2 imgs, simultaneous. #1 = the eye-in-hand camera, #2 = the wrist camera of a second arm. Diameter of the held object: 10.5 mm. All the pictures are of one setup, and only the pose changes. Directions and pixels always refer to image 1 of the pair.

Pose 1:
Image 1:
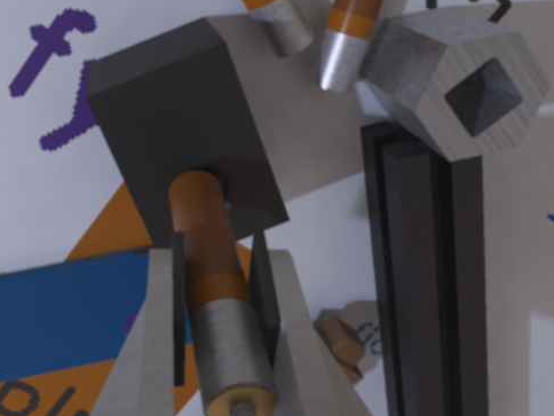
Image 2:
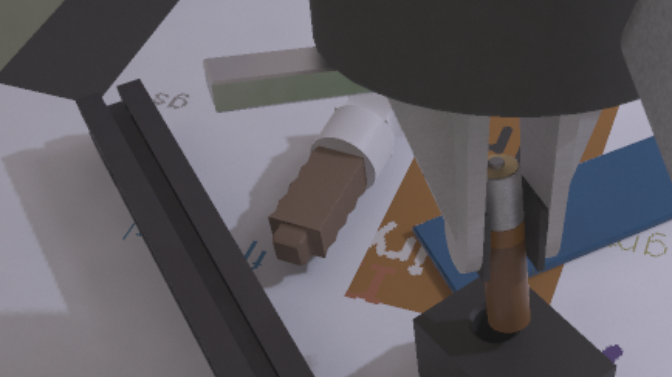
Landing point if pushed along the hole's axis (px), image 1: (191, 181)

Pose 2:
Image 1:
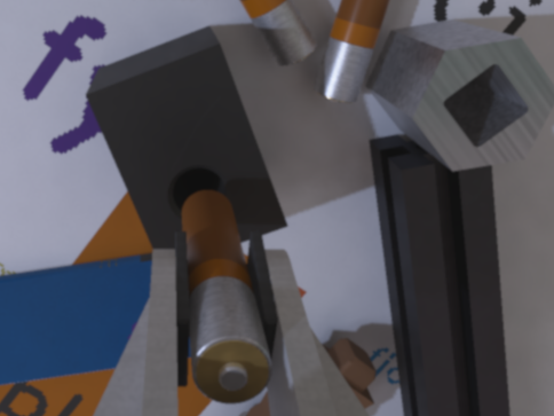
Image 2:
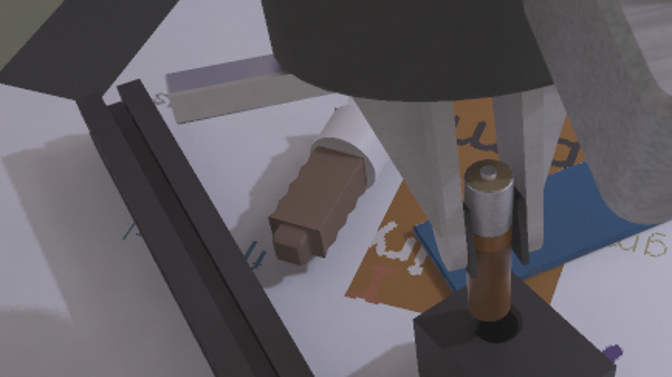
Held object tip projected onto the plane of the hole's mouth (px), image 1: (205, 201)

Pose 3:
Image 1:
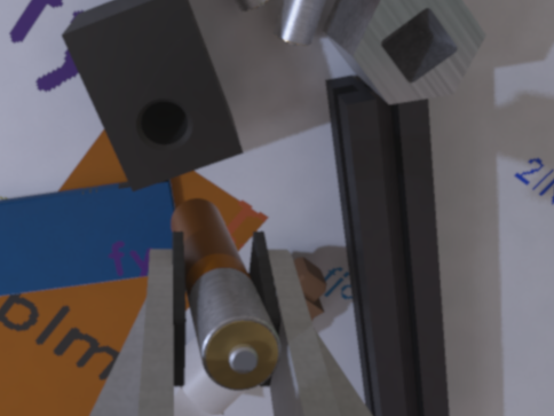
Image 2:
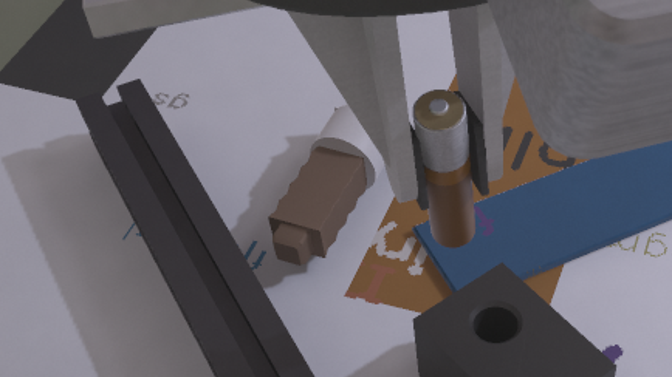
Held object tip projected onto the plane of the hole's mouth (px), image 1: (191, 167)

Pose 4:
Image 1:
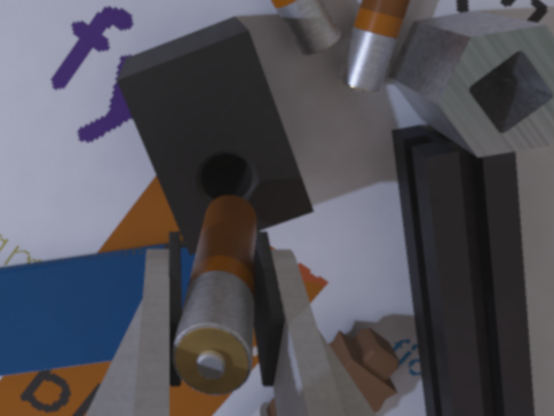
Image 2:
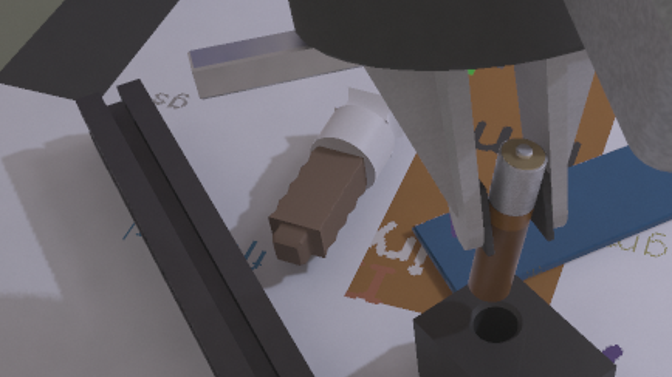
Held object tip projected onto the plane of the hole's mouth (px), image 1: (226, 201)

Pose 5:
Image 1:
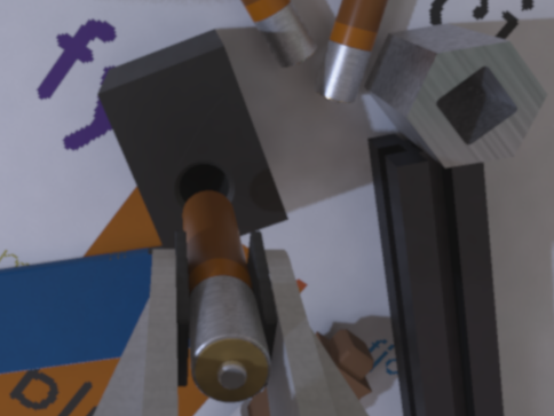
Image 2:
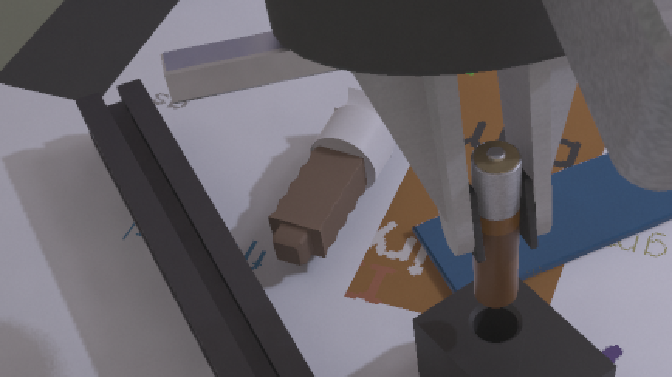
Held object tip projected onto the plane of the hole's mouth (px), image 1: (204, 189)
